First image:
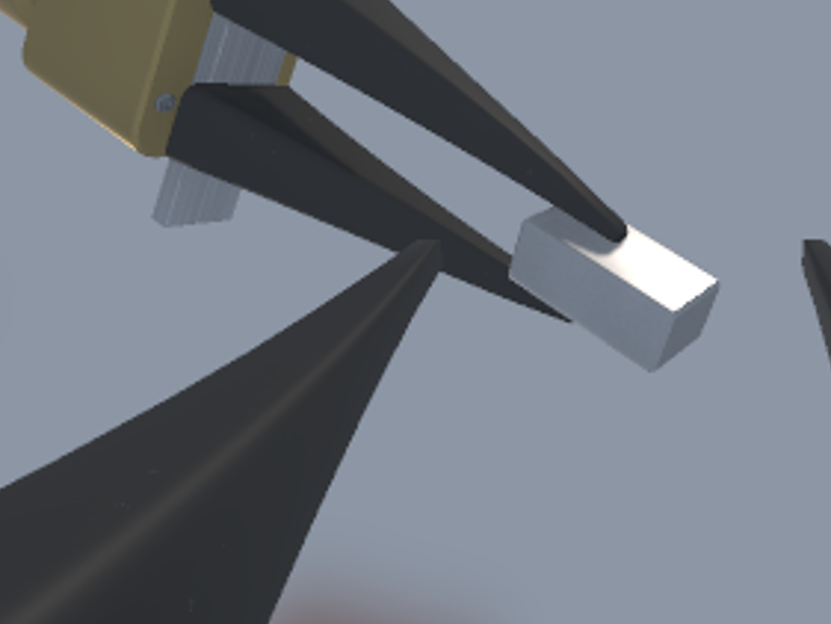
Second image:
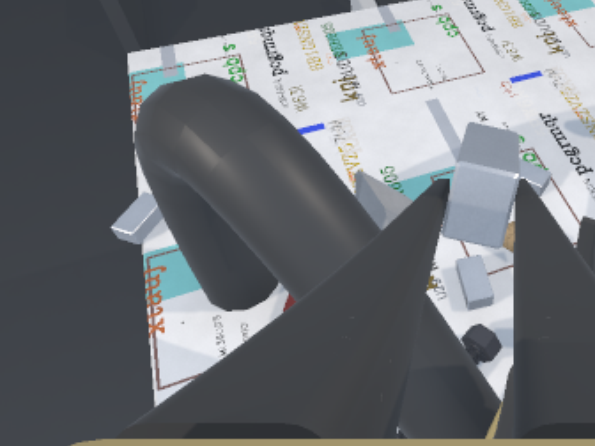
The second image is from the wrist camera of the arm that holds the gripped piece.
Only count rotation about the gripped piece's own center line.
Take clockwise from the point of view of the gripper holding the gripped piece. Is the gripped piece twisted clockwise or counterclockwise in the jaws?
clockwise

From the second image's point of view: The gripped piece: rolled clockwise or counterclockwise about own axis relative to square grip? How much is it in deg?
clockwise, 13 degrees

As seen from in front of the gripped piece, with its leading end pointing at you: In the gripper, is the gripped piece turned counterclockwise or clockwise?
counterclockwise
